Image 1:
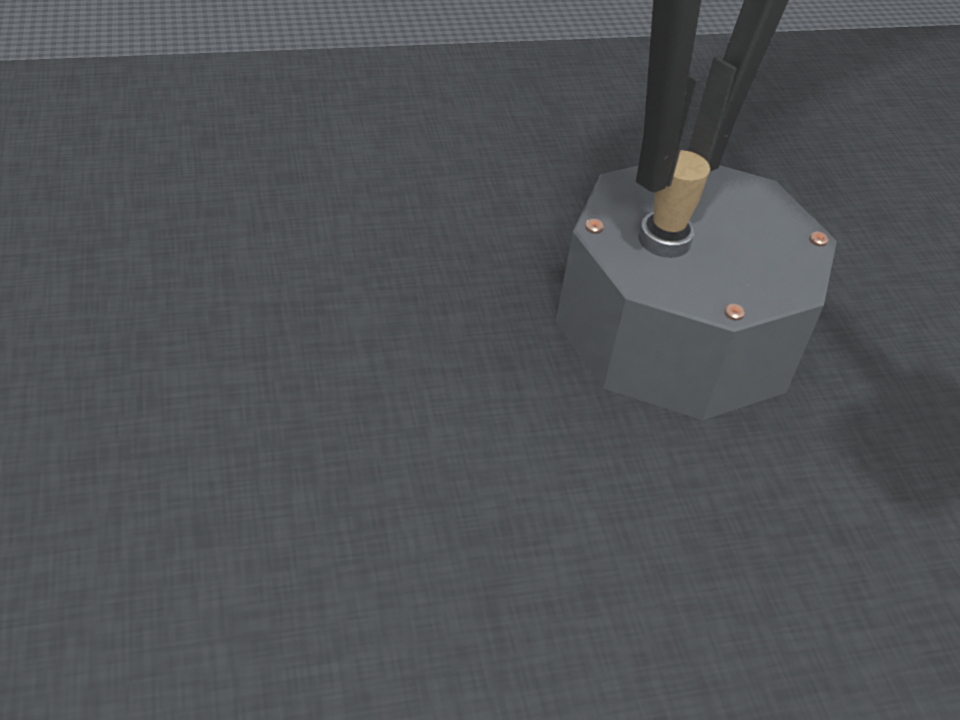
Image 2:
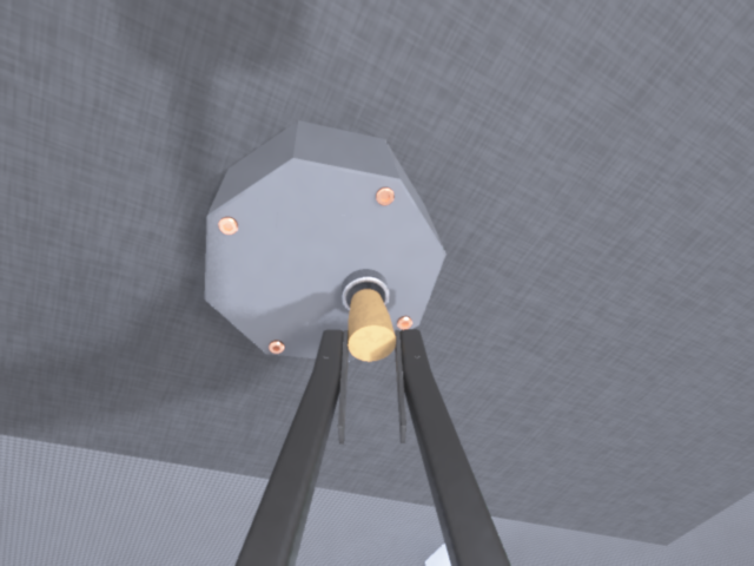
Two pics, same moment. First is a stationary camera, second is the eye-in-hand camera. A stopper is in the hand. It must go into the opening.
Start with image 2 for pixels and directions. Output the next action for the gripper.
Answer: It's lined up and straight, so guide it straight in.
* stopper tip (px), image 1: (669, 221)
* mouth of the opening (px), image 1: (668, 226)
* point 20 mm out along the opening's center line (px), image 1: (680, 181)
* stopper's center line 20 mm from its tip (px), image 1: (682, 175)
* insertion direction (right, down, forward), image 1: [-0.08, 0.69, 0.72]
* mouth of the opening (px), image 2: (366, 297)
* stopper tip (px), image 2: (366, 301)
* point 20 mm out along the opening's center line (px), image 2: (370, 330)
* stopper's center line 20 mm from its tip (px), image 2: (371, 335)
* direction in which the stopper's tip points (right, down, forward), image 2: [-0.11, -0.58, 0.81]
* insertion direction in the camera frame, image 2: [-0.11, -0.58, 0.81]
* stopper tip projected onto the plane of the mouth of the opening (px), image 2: (365, 297)
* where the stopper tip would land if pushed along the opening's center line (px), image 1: (668, 226)
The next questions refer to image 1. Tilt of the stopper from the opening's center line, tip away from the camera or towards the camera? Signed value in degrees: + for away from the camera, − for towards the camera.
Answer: 0
